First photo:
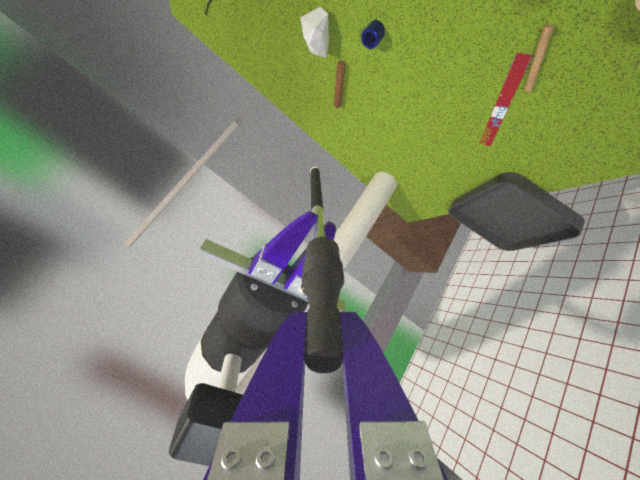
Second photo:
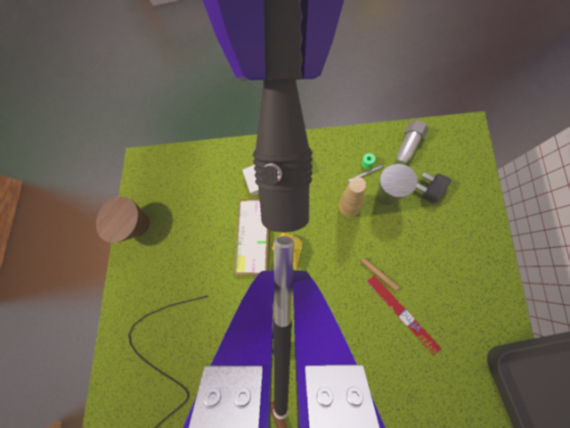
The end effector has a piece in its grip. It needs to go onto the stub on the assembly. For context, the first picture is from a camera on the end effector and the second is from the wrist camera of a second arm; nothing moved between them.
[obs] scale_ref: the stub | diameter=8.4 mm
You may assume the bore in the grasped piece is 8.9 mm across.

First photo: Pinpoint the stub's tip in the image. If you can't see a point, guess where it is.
[319, 245]

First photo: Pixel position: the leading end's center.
[322, 250]

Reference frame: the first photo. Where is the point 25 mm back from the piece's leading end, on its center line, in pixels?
[322, 277]

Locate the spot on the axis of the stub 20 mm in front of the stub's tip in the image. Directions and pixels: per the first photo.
[321, 265]

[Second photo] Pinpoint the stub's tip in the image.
[284, 240]

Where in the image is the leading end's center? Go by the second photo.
[285, 220]

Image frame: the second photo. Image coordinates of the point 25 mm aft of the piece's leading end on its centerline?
[282, 159]

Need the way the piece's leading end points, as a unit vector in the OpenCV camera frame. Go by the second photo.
[0.04, 0.89, 0.46]

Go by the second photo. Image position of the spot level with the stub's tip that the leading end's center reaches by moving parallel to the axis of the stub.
[284, 236]

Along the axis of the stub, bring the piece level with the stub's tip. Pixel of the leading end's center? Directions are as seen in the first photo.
[322, 243]

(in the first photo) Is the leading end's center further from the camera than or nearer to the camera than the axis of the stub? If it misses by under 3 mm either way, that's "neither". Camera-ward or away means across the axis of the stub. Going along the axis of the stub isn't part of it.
neither

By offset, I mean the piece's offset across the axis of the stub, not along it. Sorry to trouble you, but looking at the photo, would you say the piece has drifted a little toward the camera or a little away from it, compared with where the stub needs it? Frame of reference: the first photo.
toward

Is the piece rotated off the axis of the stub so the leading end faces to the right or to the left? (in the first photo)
right

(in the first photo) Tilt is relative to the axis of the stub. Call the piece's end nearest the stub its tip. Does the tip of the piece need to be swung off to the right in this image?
No.

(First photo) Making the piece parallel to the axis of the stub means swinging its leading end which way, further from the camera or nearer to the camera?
nearer
